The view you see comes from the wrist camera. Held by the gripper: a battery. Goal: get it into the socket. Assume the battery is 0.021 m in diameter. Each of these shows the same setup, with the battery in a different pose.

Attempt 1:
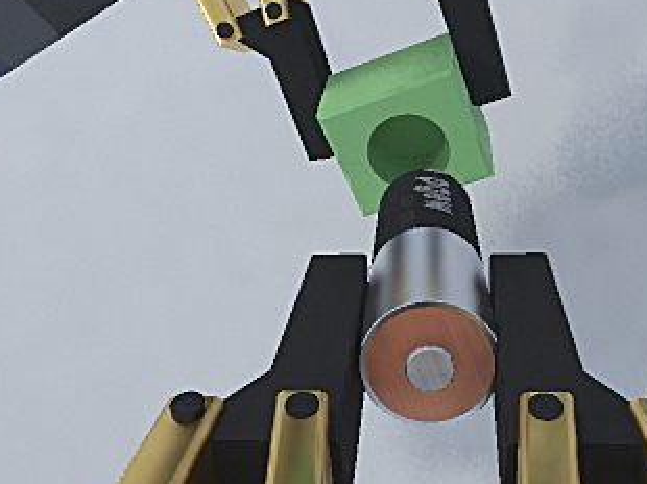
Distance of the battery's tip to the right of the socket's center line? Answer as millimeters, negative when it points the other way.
+4.9
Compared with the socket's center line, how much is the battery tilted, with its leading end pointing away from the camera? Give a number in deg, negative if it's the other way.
+12
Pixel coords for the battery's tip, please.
(425, 213)

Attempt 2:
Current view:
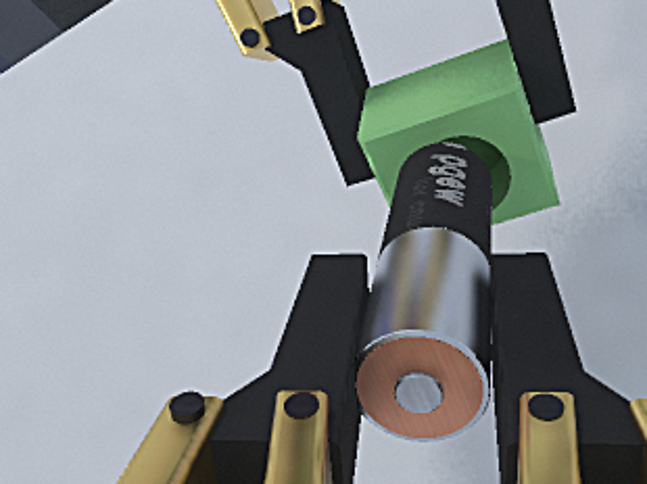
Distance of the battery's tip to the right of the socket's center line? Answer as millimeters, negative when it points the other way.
-4.1
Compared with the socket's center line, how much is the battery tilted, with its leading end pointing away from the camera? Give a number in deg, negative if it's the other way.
+3
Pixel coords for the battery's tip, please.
(444, 185)

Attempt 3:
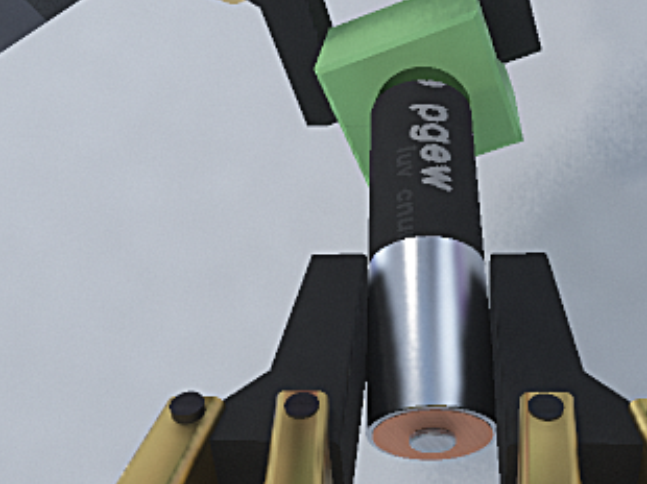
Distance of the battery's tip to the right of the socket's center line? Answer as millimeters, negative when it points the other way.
-0.4
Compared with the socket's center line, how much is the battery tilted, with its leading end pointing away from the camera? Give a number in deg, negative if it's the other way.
-22
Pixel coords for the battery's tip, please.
(420, 115)
